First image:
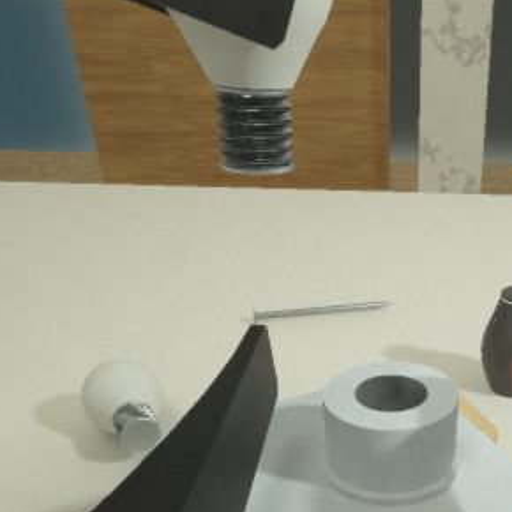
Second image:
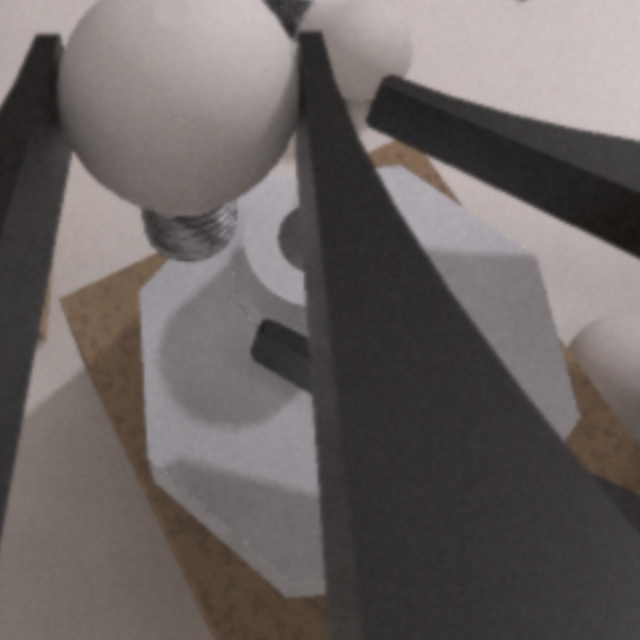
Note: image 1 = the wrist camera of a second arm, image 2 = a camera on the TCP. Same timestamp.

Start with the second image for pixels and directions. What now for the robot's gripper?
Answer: Swing the held light bulb's back end 3 degrees closer to the camera, pivoting on its lower end. Move the held light bulb 20.9 mm right and 18.8 mm farther from the camera. Then guide it straight in.
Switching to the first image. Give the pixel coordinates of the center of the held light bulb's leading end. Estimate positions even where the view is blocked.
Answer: (257, 167)
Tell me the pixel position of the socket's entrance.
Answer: (391, 392)
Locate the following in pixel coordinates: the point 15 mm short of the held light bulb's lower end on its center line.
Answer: (252, 78)
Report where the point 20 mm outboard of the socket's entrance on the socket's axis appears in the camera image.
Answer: (390, 301)
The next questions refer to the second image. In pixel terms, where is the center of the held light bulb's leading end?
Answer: (190, 222)
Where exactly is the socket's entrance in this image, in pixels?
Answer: (318, 238)
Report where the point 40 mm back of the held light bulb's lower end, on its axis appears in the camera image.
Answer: (175, 45)
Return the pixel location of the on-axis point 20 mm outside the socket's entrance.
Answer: (325, 186)
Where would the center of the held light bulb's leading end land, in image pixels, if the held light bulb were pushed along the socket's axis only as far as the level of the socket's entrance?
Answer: (200, 328)
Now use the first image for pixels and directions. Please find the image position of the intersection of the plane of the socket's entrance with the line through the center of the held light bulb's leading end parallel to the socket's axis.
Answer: (278, 362)
